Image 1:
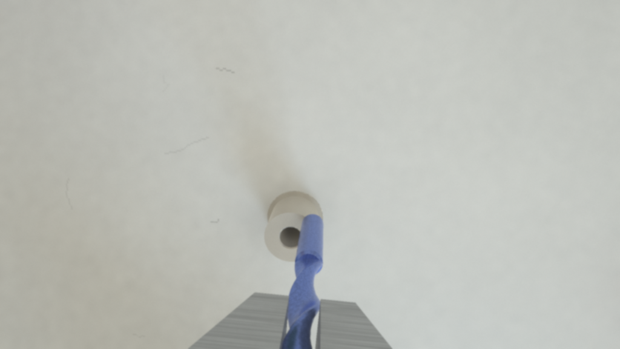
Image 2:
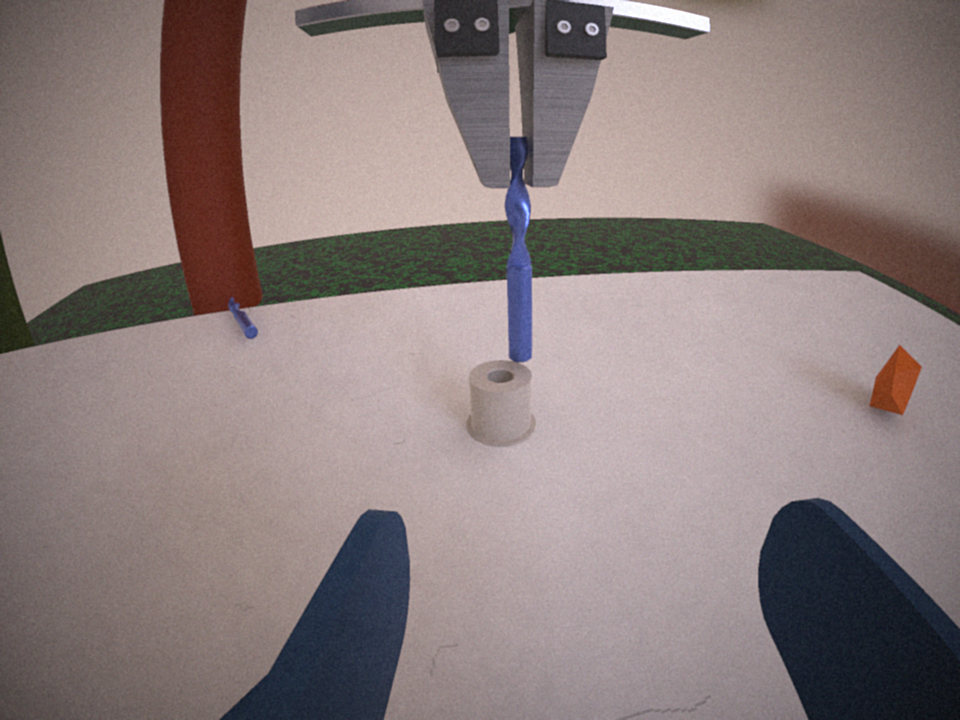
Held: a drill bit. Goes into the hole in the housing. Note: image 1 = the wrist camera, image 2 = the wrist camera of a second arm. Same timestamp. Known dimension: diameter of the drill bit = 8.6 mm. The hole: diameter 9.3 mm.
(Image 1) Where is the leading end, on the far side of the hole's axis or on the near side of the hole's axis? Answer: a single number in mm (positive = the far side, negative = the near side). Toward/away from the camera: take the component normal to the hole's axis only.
-8.4
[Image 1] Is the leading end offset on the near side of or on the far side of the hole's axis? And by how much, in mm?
Near side, 8.4 mm
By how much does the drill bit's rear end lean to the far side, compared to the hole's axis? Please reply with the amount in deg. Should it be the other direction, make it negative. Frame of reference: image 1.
-3
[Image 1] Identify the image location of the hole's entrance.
(290, 237)
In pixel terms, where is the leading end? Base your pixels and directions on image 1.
(312, 223)
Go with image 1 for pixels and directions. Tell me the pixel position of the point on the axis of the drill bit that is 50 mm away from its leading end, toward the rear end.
(306, 291)
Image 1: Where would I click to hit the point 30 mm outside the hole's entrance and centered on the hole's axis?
(282, 277)
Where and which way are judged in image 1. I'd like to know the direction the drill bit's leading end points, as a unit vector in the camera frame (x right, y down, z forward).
[0.04, -0.22, 0.97]
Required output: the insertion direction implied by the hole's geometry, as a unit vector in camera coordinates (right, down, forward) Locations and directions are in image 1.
[0.04, -0.27, 0.96]
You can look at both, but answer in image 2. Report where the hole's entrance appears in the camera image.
(500, 375)
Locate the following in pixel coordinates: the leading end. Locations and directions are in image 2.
(520, 358)
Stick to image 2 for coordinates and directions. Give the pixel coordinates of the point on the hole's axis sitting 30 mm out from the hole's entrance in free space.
(498, 294)
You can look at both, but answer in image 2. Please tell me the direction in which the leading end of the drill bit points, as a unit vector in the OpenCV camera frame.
[0.05, 0.90, 0.43]
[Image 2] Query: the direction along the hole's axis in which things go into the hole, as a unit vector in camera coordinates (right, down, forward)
[0.04, 0.88, 0.48]
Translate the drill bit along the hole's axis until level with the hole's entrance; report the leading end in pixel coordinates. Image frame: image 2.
(520, 362)
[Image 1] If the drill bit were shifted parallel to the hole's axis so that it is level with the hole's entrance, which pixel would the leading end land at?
(312, 221)
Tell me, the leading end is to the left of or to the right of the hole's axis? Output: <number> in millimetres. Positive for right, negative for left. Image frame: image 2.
7.1
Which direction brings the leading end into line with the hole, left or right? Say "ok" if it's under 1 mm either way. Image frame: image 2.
Left
